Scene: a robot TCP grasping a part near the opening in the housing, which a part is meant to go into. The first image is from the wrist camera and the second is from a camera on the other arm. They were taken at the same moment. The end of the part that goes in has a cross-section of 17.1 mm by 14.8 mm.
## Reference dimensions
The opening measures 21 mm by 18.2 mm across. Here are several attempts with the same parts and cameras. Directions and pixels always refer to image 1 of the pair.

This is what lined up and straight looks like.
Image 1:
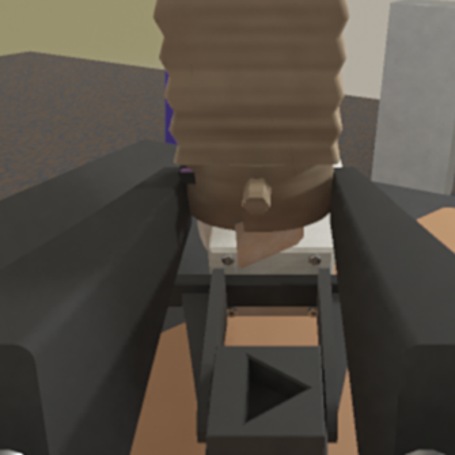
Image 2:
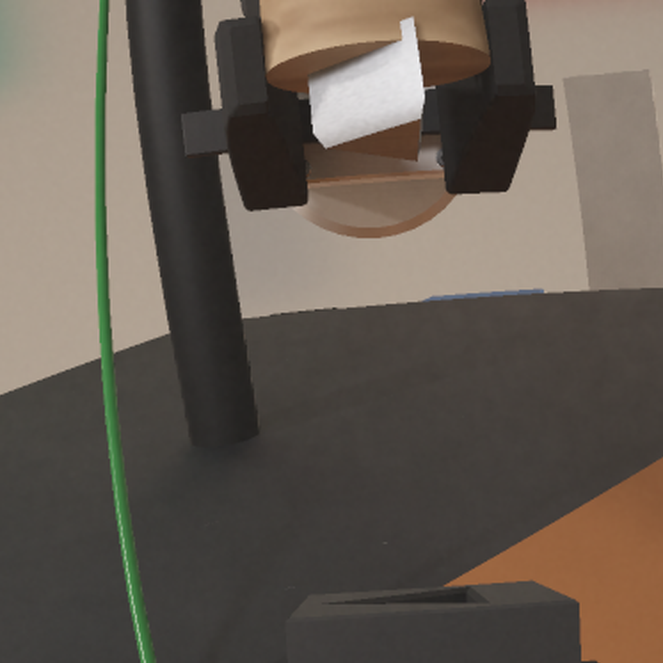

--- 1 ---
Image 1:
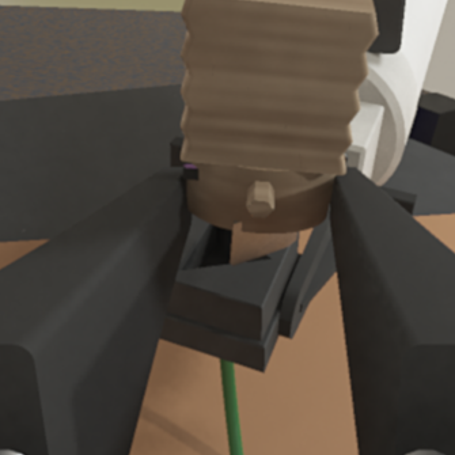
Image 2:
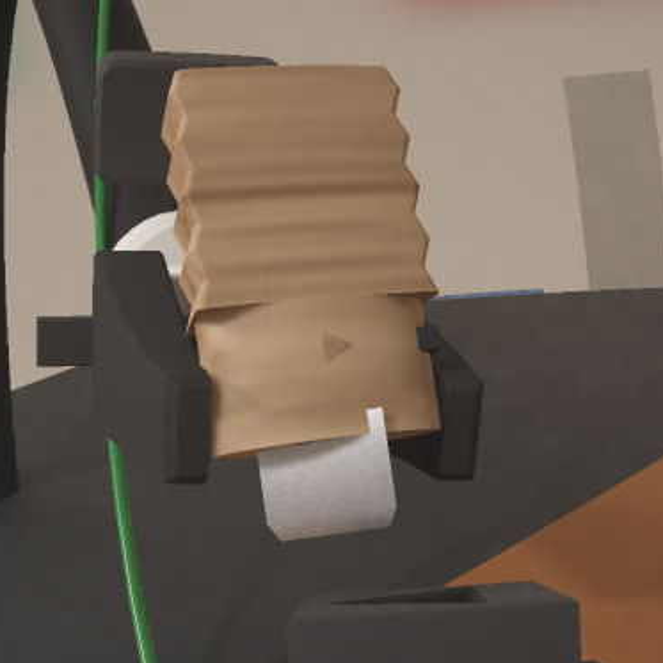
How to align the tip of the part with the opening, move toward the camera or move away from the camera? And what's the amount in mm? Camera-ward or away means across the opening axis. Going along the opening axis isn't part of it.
Away, 8 mm

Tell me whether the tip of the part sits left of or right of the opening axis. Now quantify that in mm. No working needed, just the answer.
Right, 8 mm

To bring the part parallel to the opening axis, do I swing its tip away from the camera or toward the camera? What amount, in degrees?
Toward, 1°
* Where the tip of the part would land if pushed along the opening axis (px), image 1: x=253, y=268
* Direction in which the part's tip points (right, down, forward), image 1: [-0.11, 0.77, 0.63]

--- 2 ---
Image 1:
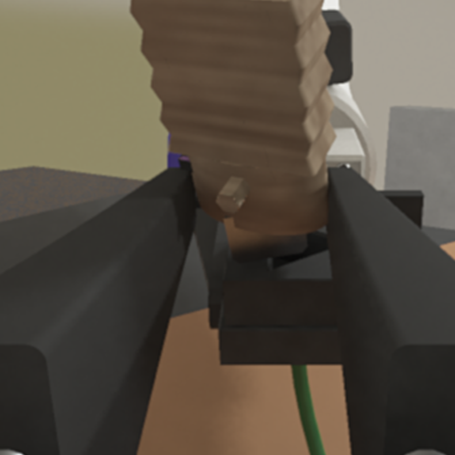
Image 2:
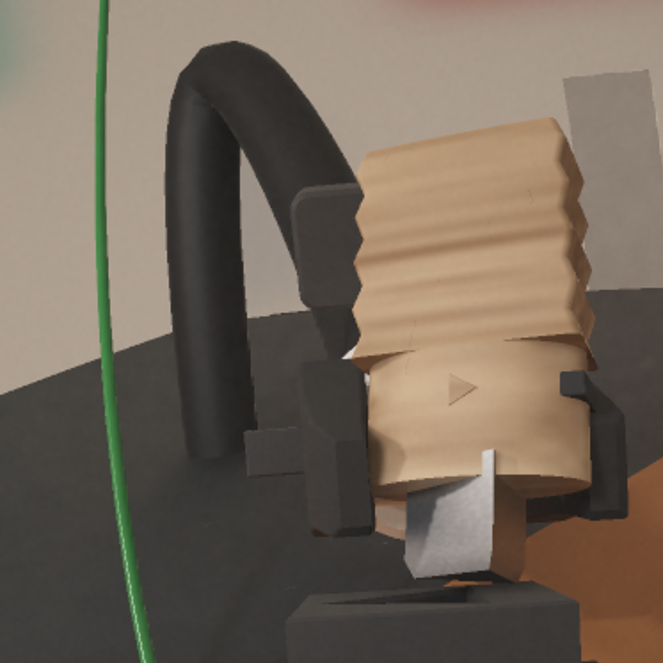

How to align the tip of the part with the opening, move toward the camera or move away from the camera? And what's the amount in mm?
Away, 4 mm

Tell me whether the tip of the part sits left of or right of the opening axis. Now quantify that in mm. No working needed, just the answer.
Left, 7 mm

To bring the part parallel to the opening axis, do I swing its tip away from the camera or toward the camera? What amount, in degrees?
Toward, 11°
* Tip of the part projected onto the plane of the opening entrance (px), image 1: x=269, y=251
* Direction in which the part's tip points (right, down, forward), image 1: [0.10, 0.80, 0.59]

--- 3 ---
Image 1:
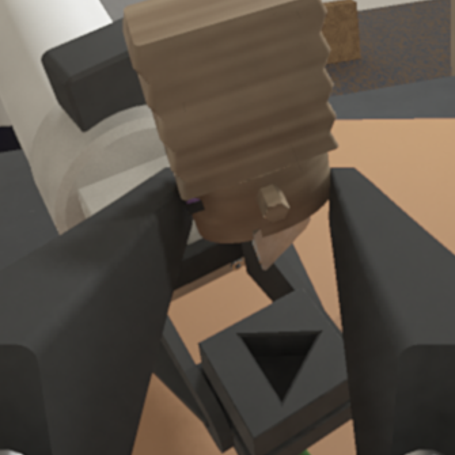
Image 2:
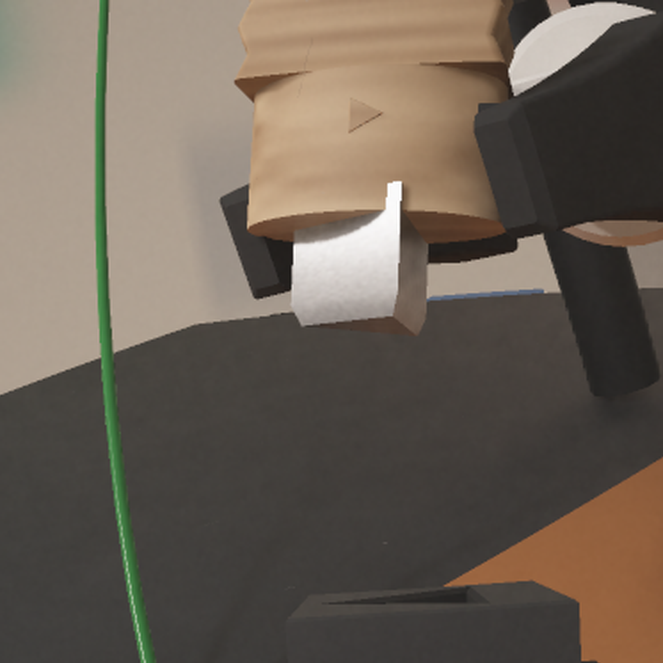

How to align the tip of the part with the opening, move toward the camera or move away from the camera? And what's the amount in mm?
Toward, 12 mm

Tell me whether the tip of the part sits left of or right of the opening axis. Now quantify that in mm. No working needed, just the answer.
Left, 2 mm

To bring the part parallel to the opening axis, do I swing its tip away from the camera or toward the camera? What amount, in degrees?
Toward, 1°
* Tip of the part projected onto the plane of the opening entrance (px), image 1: x=273, y=315
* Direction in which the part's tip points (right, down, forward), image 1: [0.12, 0.72, 0.69]
